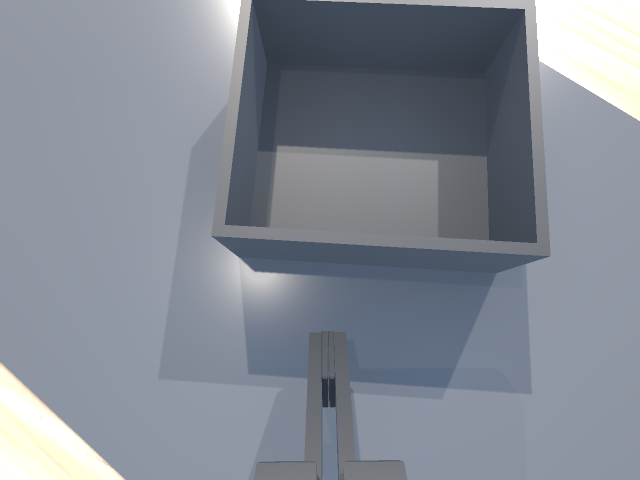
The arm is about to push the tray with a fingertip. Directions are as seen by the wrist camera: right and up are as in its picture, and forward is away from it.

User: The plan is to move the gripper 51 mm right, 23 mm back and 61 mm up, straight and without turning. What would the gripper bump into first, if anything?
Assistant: The tray
